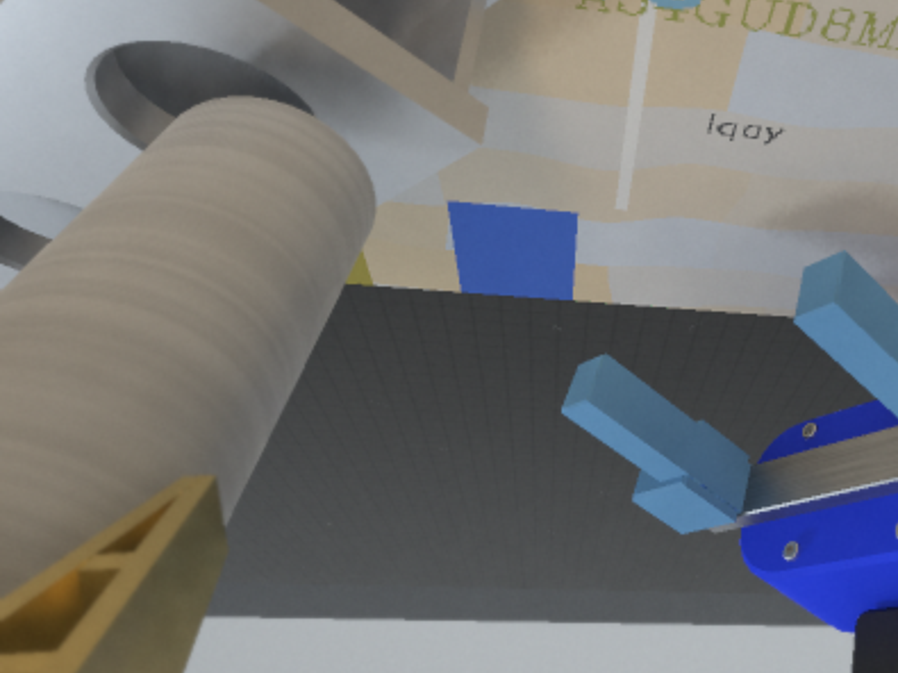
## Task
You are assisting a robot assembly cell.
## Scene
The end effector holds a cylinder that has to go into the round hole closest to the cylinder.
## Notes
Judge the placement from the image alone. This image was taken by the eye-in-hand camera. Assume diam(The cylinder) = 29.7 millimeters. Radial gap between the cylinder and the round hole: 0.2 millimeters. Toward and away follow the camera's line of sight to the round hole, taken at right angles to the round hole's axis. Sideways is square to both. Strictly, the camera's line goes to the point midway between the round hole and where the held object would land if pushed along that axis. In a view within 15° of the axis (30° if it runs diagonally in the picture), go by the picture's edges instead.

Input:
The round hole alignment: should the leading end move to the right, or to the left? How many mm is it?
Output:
left, 10.2 mm

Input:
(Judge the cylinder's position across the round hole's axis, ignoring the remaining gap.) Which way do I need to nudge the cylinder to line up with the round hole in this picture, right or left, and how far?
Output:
Left, 10.2 mm

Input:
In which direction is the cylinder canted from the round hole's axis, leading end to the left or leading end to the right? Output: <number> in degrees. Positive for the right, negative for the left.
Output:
+10

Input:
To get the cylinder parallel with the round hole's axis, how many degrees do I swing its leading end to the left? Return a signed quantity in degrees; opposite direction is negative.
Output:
+10

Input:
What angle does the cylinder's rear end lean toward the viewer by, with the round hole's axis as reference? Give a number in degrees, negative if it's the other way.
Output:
+20

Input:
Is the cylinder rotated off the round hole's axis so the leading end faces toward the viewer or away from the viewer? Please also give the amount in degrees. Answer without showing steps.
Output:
away, 20°
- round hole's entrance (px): (210, 119)
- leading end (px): (269, 190)
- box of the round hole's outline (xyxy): [92, 45, 319, 180]
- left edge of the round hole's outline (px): (92, 79)
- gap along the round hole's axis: 10.7 mm
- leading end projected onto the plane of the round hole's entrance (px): (289, 133)
